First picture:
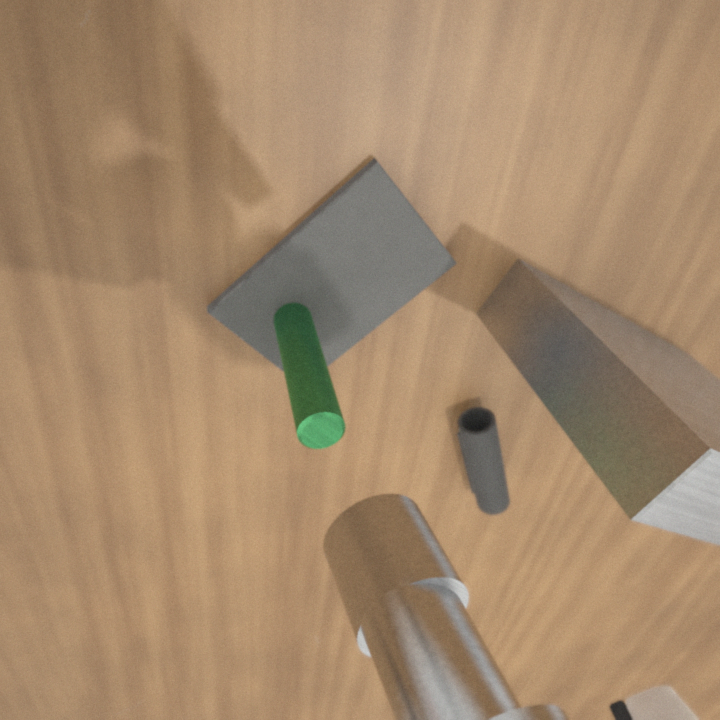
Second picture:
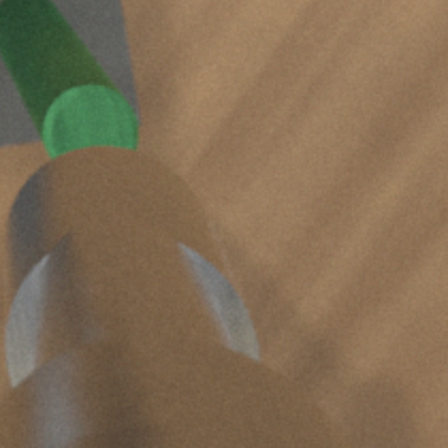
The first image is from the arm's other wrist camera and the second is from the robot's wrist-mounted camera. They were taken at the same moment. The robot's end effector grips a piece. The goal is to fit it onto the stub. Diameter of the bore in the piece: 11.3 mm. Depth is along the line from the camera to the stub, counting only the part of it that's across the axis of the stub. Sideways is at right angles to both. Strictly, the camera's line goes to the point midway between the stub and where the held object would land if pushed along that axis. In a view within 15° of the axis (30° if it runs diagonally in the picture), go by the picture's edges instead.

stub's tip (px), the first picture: [322, 433]
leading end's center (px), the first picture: [372, 531]
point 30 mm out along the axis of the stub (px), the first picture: [351, 548]
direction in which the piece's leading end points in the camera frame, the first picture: [-0.34, -0.51, 0.79]
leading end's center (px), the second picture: [109, 249]
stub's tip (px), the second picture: [92, 135]
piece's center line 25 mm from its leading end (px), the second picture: [141, 408]
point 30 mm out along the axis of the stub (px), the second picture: [163, 252]
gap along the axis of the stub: 29.2 mm
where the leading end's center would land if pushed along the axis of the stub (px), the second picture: [51, 136]
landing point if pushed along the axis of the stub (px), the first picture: [339, 422]

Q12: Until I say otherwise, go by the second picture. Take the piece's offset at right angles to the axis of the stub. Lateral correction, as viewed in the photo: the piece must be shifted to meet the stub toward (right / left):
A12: Right

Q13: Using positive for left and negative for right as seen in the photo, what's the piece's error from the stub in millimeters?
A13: +4.1 mm

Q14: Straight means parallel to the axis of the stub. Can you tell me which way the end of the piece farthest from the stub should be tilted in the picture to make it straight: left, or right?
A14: Right

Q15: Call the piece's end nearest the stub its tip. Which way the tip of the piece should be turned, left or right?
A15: It should be turned to the left.

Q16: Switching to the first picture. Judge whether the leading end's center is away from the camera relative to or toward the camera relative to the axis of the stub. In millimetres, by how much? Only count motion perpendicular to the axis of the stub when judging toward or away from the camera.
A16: toward, 1.7 mm

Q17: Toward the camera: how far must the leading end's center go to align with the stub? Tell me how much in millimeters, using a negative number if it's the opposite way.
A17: -1.7

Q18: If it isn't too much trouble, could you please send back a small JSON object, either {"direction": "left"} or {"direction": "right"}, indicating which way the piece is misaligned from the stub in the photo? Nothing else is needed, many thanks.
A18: {"direction": "right"}

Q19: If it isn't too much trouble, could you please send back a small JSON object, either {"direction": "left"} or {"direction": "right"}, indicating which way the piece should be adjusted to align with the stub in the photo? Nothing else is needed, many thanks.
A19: {"direction": "left"}
